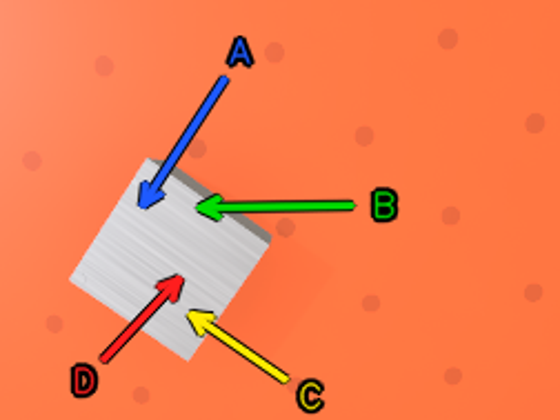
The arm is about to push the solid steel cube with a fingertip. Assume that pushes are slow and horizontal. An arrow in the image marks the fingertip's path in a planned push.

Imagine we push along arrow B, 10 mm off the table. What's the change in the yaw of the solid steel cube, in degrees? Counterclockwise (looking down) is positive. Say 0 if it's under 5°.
20
